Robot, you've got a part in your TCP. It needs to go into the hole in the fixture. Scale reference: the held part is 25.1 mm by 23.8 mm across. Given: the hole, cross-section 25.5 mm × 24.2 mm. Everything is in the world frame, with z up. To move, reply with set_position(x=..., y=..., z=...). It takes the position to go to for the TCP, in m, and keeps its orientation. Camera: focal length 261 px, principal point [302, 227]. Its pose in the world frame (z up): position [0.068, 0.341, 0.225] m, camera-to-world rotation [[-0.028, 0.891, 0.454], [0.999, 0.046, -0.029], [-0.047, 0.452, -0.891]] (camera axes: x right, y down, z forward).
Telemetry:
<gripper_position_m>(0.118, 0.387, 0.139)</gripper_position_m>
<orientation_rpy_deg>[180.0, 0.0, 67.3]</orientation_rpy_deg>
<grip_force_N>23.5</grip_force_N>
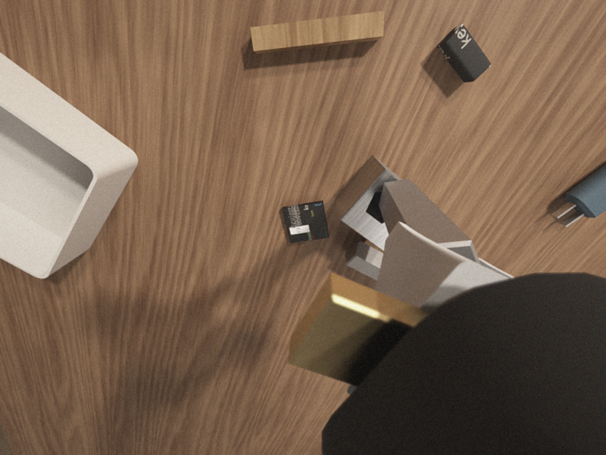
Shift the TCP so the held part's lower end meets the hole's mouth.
set_position(x=0.128, y=0.381, z=0.135)
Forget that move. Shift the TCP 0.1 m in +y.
set_position(x=0.118, y=0.487, z=0.139)
